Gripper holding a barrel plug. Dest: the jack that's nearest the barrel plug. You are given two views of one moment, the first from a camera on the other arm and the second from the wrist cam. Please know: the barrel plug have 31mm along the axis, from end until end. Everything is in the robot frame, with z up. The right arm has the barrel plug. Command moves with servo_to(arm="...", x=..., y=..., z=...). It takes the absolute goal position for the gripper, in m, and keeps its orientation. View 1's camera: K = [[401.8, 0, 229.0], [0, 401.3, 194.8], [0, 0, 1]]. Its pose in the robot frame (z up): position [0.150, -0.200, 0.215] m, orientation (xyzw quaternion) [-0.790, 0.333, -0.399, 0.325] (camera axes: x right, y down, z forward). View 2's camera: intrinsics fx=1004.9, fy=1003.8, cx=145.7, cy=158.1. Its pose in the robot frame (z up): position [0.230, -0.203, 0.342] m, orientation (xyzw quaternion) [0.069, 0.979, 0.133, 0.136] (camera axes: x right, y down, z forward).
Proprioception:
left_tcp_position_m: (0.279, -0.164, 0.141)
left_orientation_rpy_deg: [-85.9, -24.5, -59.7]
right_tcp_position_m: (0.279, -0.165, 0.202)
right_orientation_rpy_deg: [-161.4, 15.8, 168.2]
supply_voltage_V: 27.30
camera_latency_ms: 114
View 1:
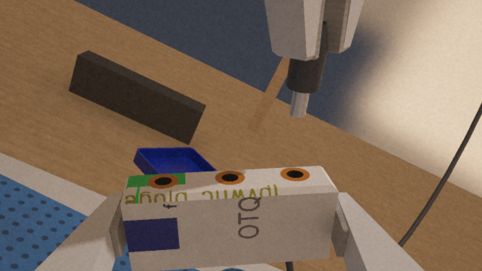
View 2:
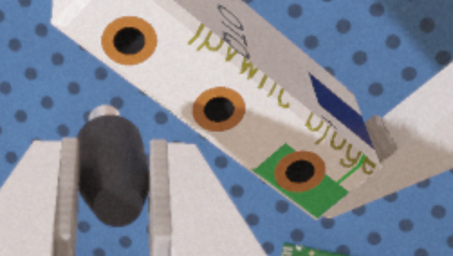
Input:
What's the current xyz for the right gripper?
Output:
(0.279, -0.165, 0.202)
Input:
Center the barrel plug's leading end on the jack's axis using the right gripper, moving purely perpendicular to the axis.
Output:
servo_to(arm="right", x=0.274, y=-0.168, z=0.202)
